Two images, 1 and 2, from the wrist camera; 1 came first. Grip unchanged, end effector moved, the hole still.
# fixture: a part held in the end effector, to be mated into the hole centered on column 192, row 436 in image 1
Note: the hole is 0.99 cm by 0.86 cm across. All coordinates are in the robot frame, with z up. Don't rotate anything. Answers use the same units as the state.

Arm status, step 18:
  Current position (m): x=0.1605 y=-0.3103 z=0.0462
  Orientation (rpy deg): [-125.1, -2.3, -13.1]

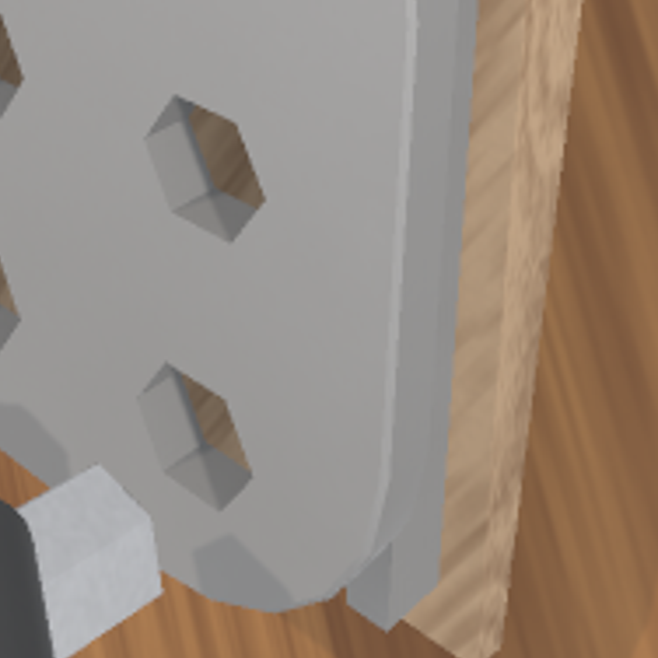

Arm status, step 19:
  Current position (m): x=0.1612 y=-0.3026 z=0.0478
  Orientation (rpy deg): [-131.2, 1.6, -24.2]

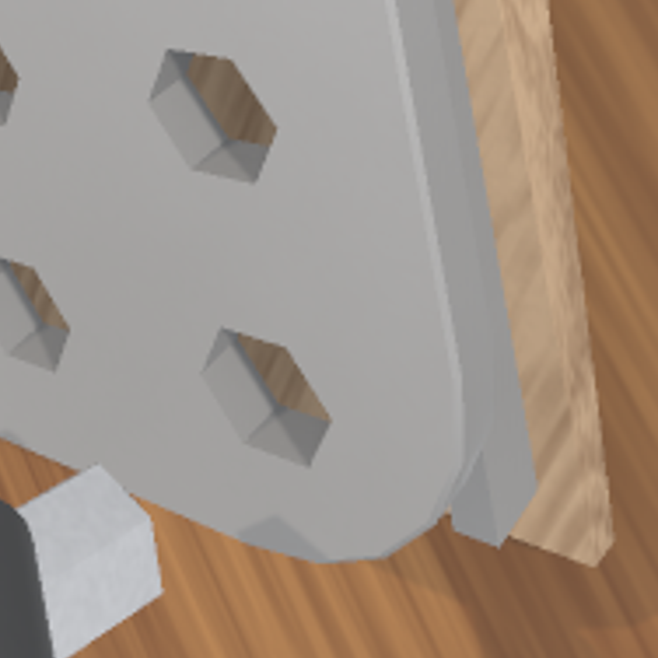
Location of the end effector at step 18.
x=0.1605 y=-0.3103 z=0.0462
